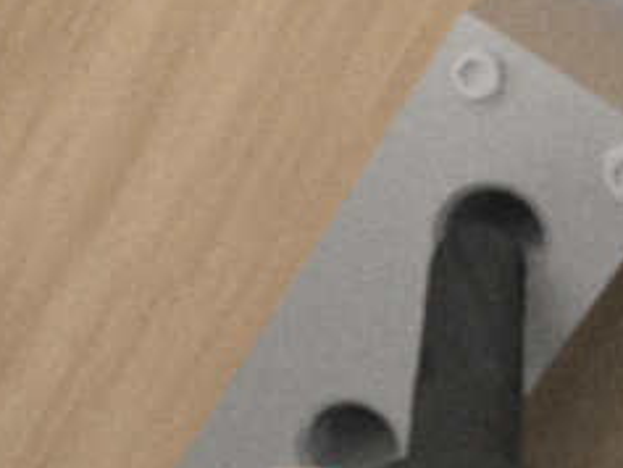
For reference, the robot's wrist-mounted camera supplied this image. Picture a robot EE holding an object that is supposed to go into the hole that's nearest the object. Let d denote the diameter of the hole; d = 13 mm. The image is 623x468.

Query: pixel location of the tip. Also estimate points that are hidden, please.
(477, 265)

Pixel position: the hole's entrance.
(491, 240)

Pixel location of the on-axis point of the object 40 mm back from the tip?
(466, 423)

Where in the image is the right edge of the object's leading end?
(524, 267)

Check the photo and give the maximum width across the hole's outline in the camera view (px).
103 px

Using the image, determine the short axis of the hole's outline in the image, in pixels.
96 px

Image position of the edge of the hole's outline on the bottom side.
(489, 289)

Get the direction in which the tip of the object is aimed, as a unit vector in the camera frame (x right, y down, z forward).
[0.16, -0.39, 0.91]

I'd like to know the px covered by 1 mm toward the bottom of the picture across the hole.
7.6

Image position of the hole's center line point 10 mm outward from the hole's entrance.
(474, 263)

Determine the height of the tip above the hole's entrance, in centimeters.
0.79 cm

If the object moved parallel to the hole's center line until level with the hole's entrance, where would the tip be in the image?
(491, 247)

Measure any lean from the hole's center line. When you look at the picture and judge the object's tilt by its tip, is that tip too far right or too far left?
The tip is too far left.

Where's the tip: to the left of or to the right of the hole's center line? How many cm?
Left, 0.01 cm

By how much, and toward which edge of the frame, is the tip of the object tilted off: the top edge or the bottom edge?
7° toward the top edge

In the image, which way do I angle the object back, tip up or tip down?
Tip down
